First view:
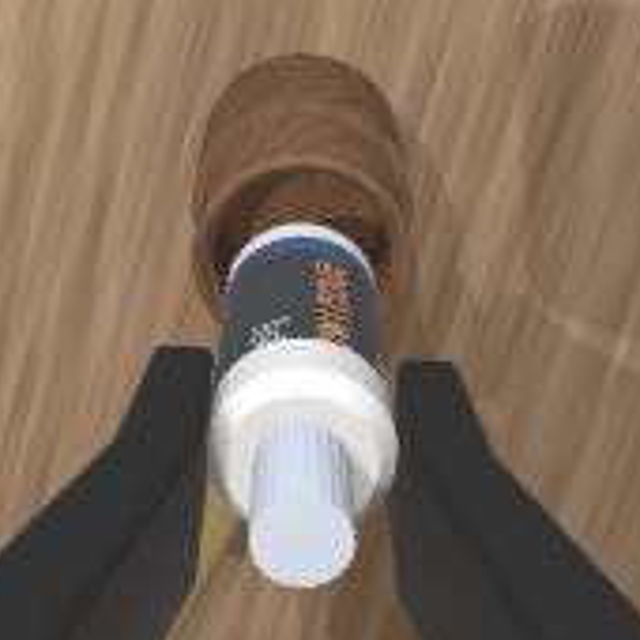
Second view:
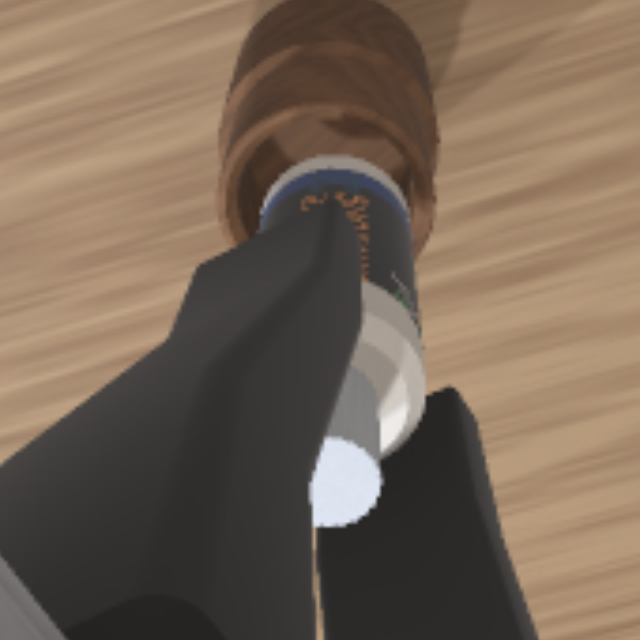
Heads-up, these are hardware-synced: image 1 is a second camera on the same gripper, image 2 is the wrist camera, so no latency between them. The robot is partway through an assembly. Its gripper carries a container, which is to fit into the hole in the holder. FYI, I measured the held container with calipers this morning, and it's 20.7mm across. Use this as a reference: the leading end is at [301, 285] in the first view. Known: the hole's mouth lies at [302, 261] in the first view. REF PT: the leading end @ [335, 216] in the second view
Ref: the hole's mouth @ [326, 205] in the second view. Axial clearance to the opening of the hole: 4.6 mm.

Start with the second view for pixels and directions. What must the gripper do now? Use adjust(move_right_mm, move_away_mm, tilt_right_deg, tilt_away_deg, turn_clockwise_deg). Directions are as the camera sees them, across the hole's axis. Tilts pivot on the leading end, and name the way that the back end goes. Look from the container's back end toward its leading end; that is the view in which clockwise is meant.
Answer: adjust(-1.4, 0.8, 0, 0, 0)

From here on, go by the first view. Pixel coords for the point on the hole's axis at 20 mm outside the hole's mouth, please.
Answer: [302, 330]

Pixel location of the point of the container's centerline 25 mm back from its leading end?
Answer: [301, 382]

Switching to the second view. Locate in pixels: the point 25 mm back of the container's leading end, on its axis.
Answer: [332, 317]

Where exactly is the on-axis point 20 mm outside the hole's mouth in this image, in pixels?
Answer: [322, 279]

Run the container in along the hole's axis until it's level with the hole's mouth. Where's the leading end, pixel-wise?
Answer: [335, 201]

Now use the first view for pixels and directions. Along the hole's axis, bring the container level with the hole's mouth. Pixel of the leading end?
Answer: [301, 271]

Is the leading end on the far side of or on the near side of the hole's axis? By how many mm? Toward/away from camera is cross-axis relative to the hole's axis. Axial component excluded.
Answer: 2 mm to the far side

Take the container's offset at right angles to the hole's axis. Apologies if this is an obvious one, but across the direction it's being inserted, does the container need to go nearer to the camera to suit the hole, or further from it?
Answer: nearer
